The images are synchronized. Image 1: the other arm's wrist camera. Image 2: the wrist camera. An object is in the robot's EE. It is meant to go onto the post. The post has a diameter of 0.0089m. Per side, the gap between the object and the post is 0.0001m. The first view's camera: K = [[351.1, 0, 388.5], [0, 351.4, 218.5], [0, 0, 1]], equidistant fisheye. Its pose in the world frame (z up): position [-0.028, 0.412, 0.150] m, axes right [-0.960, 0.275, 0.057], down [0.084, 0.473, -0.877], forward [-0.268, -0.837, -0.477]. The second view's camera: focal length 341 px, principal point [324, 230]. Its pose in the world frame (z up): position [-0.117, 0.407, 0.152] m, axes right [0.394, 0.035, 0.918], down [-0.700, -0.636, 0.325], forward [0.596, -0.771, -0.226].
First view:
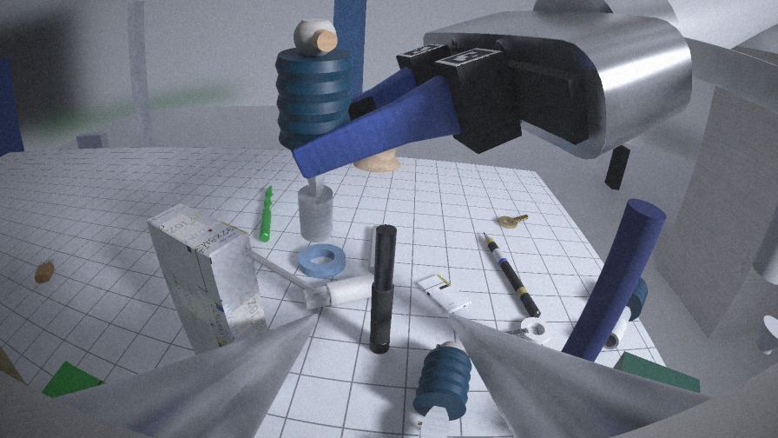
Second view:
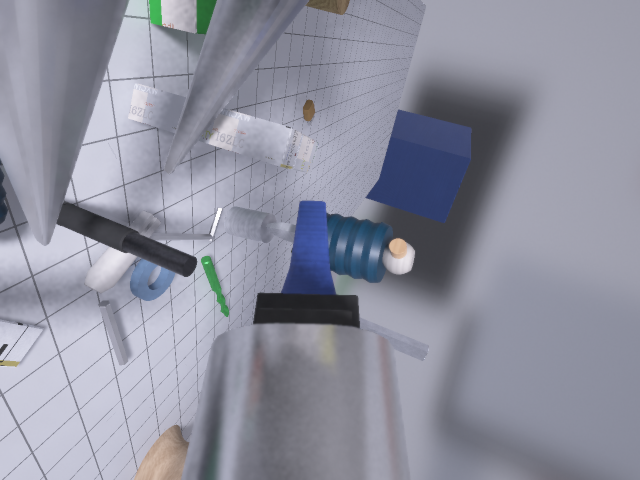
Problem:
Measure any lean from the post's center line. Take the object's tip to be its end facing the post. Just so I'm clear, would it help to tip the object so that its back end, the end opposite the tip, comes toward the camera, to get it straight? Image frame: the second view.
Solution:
No
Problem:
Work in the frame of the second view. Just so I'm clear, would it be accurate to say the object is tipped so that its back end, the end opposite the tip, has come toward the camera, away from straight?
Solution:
Yes
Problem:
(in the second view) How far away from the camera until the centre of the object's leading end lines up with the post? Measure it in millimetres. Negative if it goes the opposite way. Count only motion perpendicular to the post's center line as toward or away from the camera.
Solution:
-15.2
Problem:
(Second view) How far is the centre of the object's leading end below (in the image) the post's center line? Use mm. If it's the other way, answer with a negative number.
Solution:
-25.1
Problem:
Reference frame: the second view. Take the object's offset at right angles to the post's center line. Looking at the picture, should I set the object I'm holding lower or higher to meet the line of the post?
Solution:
lower
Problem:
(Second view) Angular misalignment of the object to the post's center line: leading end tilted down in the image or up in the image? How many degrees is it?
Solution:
6° down
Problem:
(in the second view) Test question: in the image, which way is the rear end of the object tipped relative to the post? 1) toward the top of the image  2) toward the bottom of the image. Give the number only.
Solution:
1
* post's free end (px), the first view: [386, 229]
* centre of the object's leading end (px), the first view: [316, 231]
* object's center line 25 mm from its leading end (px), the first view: [314, 180]
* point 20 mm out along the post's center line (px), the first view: [389, 186]
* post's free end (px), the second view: [189, 266]
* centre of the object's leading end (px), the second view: [233, 220]
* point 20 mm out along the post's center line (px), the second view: [232, 284]
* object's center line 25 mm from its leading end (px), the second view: [280, 231]
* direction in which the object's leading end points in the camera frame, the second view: [-0.91, -0.19, 0.36]
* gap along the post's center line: 1.3 mm
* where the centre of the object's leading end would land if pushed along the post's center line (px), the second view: [230, 219]
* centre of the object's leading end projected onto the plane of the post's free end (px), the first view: [316, 234]
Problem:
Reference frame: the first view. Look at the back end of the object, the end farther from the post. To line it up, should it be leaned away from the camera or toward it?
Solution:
Away
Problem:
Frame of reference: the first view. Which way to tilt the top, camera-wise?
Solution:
Away from the camera.
